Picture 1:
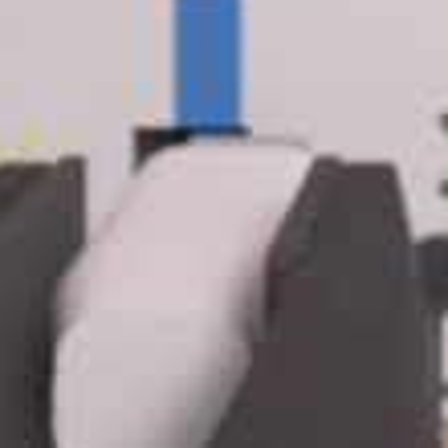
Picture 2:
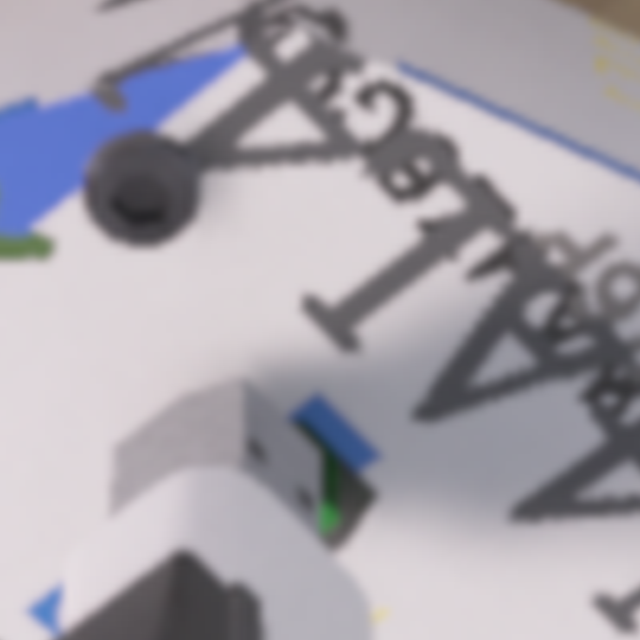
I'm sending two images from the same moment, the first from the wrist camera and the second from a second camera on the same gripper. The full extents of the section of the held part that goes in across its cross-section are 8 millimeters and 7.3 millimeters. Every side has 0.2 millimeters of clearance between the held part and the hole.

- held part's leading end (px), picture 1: (252, 187)
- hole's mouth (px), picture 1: (191, 180)
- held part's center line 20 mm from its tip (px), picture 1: (217, 261)
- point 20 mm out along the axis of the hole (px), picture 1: (139, 255)
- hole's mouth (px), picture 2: (282, 499)
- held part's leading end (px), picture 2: (225, 454)
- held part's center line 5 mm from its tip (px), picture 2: (222, 510)
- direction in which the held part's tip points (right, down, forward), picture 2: [0.03, -0.61, 0.79]
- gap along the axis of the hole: 1.4 mm
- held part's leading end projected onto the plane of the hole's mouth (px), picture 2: (225, 439)
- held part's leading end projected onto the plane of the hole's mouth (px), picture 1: (254, 182)
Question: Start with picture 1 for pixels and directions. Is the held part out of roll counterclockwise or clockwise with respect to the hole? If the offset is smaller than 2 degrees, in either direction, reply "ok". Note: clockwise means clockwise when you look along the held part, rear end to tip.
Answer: ok
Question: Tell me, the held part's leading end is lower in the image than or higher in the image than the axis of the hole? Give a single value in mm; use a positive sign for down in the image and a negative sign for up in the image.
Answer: 0.2
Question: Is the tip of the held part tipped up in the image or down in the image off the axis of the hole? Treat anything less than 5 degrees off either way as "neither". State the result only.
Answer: neither
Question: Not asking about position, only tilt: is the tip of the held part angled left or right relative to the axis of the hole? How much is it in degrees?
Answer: 2 degrees left
